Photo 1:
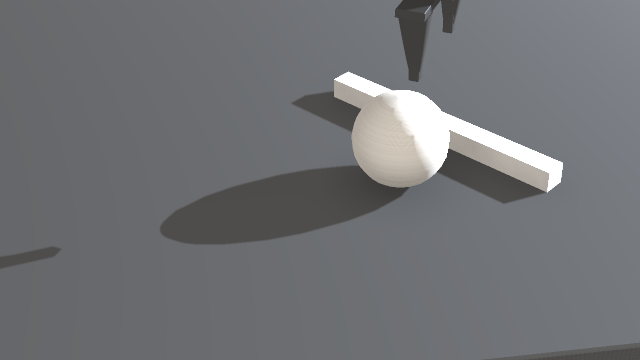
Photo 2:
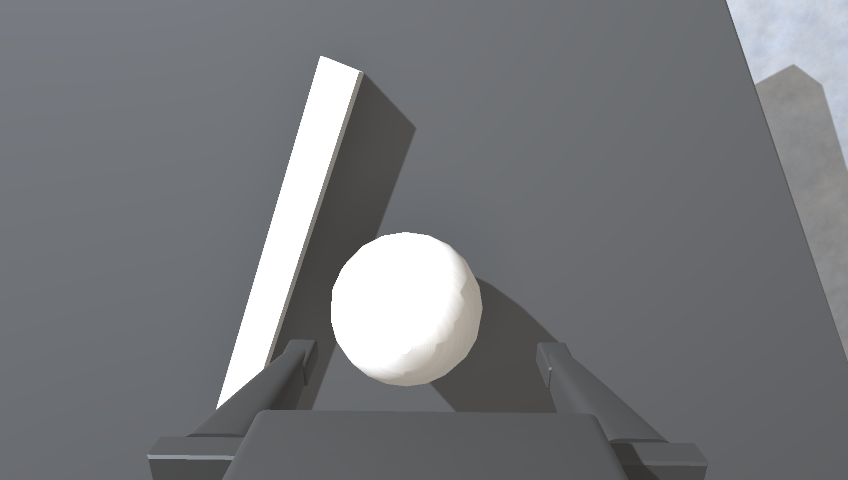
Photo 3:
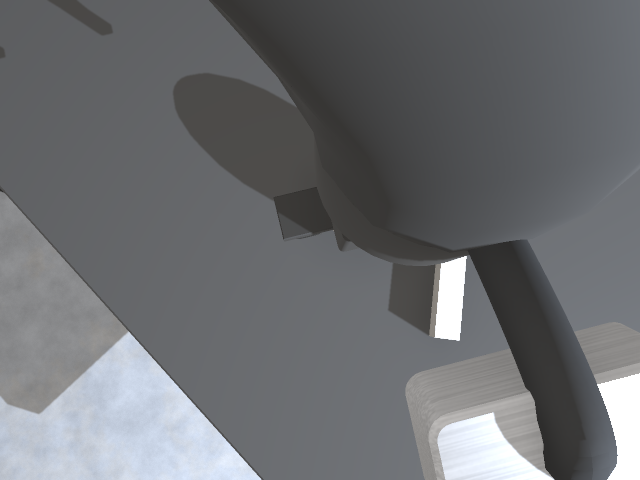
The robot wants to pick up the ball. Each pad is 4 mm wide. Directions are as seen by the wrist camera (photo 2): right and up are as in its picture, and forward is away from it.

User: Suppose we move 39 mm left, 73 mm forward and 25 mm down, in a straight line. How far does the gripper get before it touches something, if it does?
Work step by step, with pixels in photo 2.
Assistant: Path of the gripper's tip: (427, 350) to (341, 368)
Height above the table: 118 mm to 57 mm
After 69 mm, a finger hits the ball at (433, 360).
Answer: About 69 mm
